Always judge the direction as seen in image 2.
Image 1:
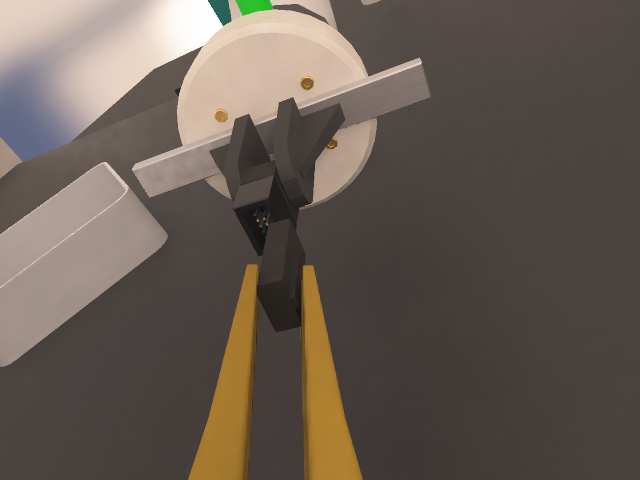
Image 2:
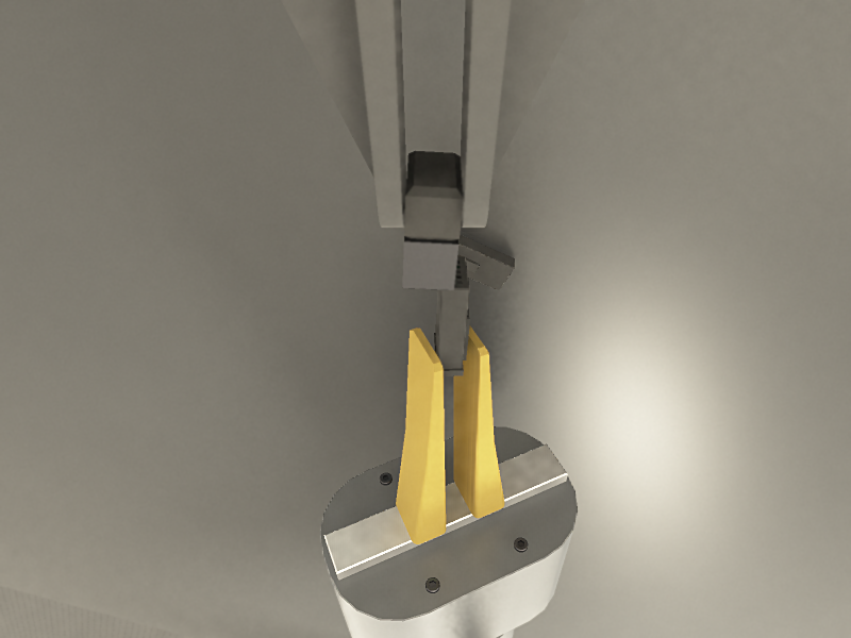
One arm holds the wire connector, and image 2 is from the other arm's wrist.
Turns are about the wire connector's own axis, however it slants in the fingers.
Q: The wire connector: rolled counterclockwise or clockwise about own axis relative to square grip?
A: Clockwise

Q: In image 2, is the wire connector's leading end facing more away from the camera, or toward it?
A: Toward
